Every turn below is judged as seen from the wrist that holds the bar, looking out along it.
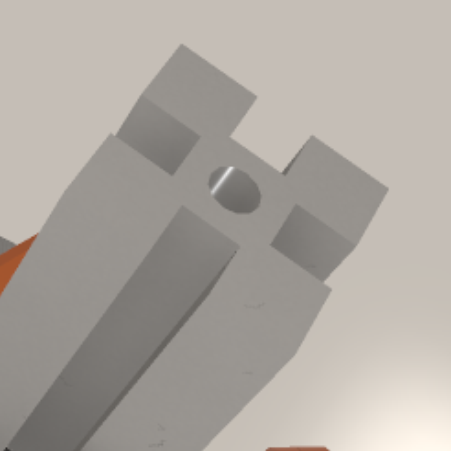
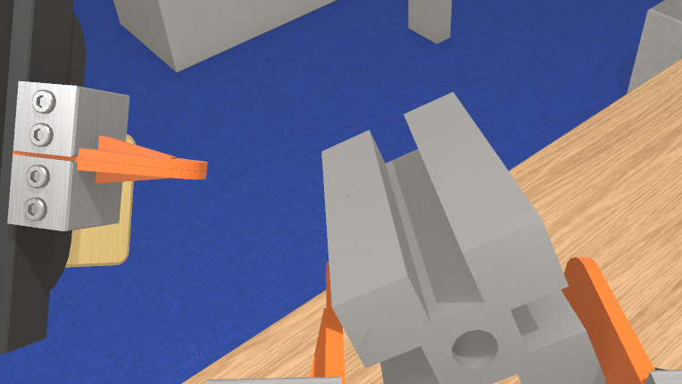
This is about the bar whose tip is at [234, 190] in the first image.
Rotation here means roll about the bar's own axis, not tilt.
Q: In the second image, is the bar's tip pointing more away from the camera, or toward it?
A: away

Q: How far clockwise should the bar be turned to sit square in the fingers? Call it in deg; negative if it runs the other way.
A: +24
